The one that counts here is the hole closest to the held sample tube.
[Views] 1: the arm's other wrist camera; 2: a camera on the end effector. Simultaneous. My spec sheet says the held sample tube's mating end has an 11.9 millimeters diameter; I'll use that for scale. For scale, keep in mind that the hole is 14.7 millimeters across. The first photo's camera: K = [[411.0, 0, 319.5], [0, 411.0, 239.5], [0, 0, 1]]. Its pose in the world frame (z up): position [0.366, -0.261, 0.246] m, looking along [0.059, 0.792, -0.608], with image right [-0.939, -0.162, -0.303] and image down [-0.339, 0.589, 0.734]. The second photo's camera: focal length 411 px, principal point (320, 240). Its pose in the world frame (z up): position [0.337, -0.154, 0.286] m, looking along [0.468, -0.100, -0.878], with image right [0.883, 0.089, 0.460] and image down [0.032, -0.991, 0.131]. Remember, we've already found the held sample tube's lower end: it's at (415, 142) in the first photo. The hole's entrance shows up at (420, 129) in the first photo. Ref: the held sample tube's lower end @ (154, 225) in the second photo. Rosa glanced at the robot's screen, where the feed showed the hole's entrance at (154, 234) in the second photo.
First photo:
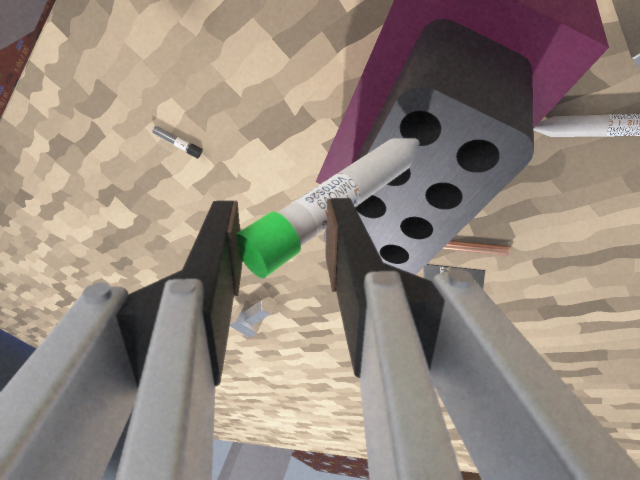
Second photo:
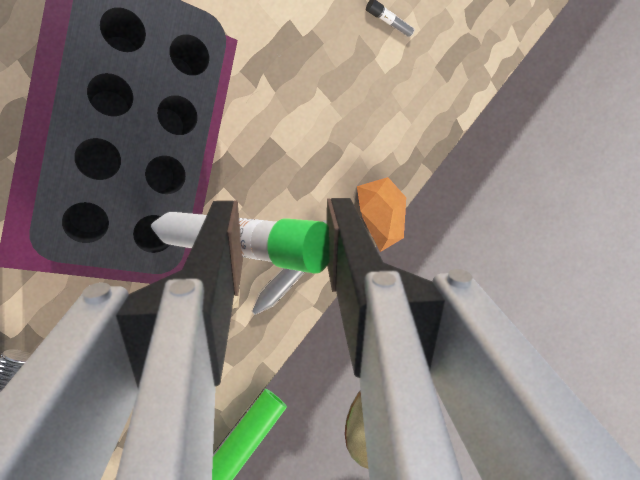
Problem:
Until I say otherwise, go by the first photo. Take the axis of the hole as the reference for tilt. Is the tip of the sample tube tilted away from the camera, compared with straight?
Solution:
Yes
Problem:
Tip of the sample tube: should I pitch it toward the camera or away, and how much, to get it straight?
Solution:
Toward, 2°
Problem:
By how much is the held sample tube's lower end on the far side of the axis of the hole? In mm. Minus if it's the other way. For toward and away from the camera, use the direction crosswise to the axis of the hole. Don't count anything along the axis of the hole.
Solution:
3.5
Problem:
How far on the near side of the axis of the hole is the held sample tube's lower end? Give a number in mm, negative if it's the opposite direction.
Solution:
-3.5
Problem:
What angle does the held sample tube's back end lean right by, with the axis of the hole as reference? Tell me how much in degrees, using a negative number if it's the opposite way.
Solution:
-27
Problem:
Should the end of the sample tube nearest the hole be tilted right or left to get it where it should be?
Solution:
left
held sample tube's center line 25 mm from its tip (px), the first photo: (371, 173)
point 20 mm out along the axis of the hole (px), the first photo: (410, 163)
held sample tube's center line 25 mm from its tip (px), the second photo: (197, 231)
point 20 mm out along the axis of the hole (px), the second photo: (160, 240)
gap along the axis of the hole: 3.5 mm
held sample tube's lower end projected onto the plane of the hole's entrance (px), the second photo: (153, 225)
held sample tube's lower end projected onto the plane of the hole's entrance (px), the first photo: (417, 136)
